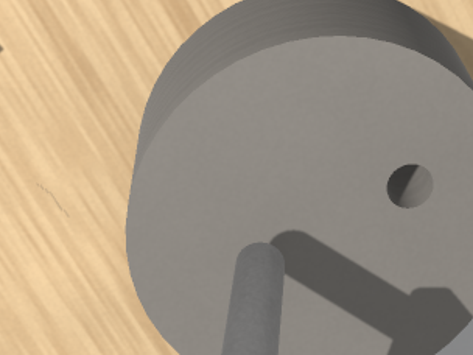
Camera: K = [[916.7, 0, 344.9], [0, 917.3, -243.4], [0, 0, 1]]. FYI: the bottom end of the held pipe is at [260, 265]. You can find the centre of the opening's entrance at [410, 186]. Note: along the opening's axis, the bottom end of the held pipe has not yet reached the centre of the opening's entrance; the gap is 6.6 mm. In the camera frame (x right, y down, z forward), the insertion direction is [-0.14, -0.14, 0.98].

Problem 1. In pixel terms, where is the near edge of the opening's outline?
[406, 164]

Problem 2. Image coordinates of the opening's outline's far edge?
[414, 207]

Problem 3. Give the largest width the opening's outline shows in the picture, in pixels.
48

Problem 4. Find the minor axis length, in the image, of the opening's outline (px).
43

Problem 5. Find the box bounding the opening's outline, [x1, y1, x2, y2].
[386, 163, 433, 208]

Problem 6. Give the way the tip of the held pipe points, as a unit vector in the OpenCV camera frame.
[-0.01, -0.13, 0.99]

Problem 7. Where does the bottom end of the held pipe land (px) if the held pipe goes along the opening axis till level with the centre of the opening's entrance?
[258, 234]

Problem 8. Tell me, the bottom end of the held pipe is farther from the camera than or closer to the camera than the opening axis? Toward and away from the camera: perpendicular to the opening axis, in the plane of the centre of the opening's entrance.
Farther

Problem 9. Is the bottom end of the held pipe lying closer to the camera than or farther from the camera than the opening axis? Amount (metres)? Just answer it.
0.0015 m farther

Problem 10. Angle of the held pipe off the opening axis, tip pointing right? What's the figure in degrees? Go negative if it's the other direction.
7

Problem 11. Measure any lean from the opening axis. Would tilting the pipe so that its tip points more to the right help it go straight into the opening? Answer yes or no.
no

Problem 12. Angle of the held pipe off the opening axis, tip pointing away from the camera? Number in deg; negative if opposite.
2
